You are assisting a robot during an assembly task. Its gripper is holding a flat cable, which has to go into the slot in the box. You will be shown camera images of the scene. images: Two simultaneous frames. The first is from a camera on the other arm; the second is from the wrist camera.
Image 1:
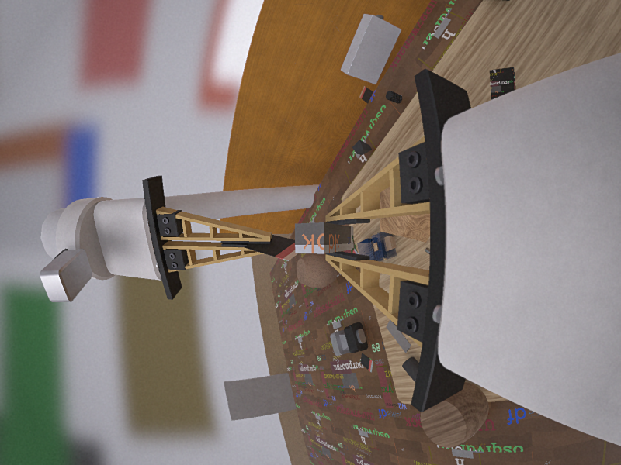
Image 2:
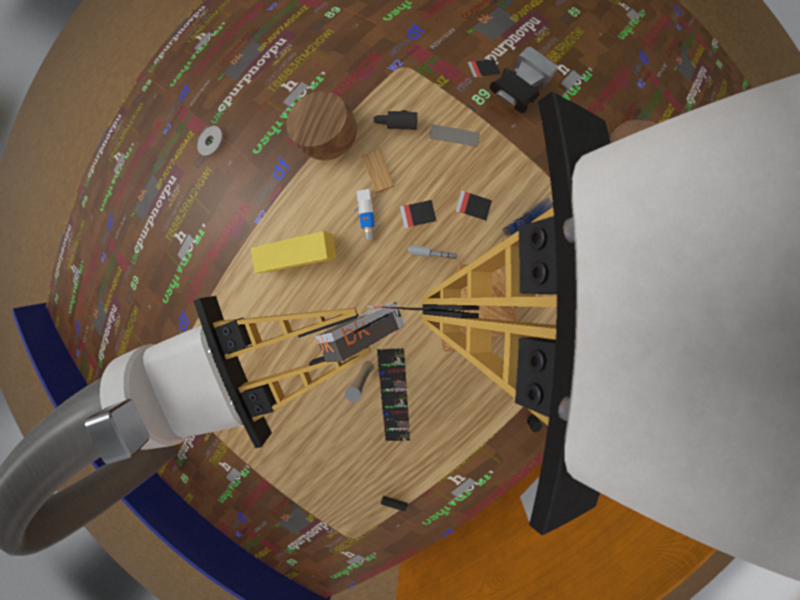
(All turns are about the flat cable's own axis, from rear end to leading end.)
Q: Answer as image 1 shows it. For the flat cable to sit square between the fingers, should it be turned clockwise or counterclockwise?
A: Clockwise

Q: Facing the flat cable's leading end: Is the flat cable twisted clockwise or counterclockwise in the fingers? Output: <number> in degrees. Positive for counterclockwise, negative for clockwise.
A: 3.8

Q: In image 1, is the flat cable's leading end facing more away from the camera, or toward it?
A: Toward

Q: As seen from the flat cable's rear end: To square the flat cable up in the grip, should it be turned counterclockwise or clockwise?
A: Counterclockwise
